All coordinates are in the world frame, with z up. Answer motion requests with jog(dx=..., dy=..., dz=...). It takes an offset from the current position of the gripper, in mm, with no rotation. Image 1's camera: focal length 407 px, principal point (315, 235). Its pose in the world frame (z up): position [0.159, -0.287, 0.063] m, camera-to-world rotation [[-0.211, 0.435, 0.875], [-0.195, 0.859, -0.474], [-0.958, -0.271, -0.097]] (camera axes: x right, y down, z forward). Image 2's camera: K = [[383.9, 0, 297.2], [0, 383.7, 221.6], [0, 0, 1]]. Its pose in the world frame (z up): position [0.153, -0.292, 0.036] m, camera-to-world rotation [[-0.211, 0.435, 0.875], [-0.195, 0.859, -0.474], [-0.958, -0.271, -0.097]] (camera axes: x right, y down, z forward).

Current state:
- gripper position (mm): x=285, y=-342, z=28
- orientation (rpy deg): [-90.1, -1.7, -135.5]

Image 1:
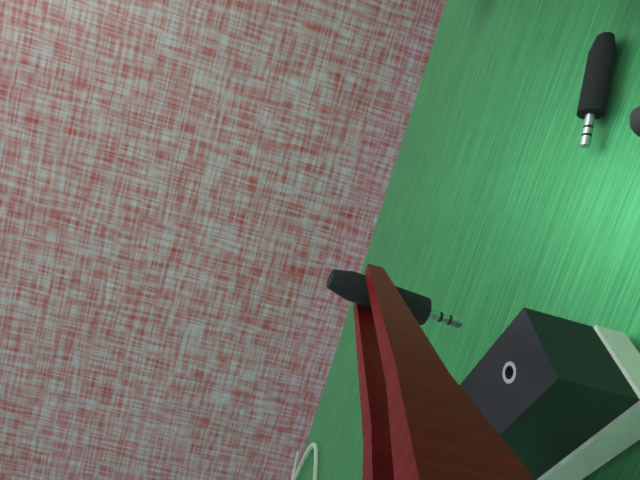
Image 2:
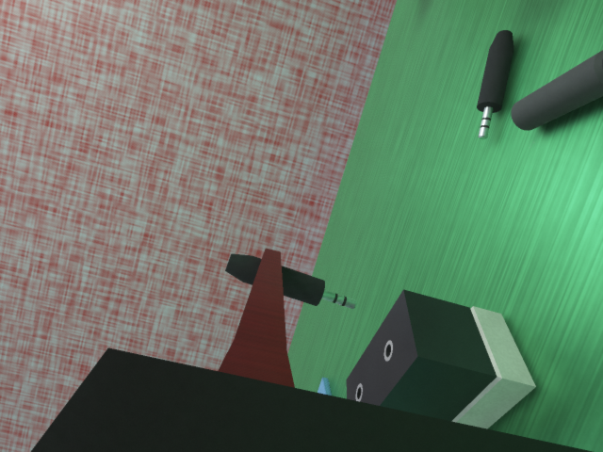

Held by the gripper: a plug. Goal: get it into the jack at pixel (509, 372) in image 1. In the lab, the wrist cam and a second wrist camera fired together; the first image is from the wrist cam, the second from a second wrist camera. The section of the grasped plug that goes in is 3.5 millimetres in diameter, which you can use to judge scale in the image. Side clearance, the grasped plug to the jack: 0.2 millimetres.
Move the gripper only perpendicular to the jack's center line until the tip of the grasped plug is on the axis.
jog(dx=-14, dy=17, dz=0)
